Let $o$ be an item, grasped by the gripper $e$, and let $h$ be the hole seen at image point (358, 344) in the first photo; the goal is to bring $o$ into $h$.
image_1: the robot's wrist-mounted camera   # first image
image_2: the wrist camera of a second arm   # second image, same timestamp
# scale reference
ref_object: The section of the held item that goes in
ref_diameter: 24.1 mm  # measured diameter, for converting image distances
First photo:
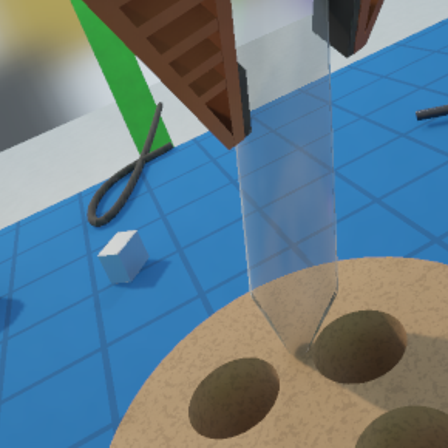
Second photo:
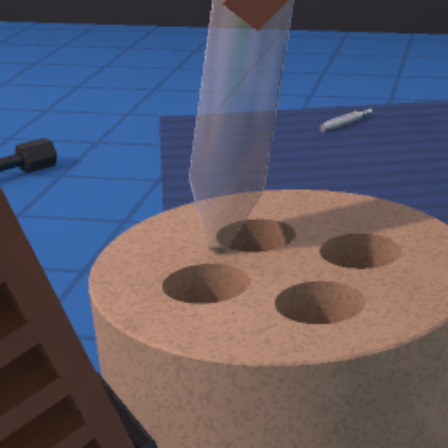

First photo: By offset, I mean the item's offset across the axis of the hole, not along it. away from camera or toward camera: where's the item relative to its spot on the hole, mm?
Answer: away from camera, 6.6 mm
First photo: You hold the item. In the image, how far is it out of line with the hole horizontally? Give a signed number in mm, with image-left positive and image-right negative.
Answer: +16.3 mm
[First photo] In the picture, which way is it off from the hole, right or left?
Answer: left
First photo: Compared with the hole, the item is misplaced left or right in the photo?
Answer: Left
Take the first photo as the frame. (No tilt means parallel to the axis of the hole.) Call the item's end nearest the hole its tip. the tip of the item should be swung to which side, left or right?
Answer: right
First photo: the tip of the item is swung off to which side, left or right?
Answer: left
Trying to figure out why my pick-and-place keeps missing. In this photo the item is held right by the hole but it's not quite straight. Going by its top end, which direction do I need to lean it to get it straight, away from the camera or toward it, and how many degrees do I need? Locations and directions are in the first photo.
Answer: Away from the camera, 6°
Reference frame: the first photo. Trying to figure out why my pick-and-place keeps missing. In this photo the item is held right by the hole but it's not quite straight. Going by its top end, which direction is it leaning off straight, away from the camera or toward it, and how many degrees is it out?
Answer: Toward the camera, 6°
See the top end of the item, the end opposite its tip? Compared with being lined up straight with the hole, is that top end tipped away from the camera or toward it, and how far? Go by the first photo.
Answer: Toward the camera, 6 degrees.
